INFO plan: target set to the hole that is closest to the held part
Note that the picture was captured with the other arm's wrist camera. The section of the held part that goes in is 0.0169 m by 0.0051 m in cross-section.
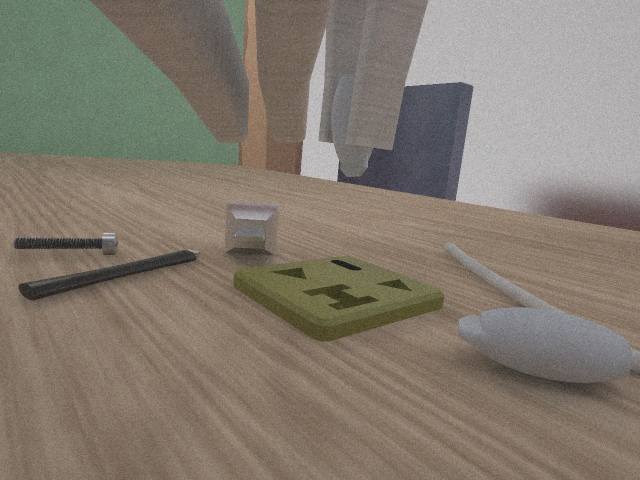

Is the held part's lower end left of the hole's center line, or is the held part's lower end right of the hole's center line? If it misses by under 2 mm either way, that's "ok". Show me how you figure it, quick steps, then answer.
Lower end at [353, 176], hole at [345, 265]
Gap along the axis ≈ 43.7 mm
Pushed straight in, it lands at [344, 264]
Its miss has a component of 1.1 px left
Scale that way ≈ 2.01 px/mm
Offset = 1.1 / 2.01 = 0.5 mm
Final answer: ok

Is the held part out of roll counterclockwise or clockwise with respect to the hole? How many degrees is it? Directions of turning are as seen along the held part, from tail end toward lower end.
Clockwise, 3 degrees

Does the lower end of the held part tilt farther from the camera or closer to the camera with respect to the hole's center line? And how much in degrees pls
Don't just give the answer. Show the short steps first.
If it were straight, the held part would be seen about 87° from end-on
It's seen about 94° from end-on
Its tail end leans 94 - 87 = 7° farther from the camera, so its lower end points closer to the camera
Final answer: Closer, 7 degrees

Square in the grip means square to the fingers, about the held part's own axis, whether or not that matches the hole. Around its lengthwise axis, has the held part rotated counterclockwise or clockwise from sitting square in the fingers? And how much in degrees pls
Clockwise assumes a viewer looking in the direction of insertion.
Counterclockwise, 14 degrees

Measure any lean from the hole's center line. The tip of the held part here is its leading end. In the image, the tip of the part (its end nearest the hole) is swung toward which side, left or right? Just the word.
right

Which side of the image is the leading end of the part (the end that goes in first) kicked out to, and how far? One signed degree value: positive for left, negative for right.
-6°
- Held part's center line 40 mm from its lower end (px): [353, 90]
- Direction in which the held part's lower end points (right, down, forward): [0.01, 1.00, 0.09]
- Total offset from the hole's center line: 0.7 mm
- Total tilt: 9 degrees
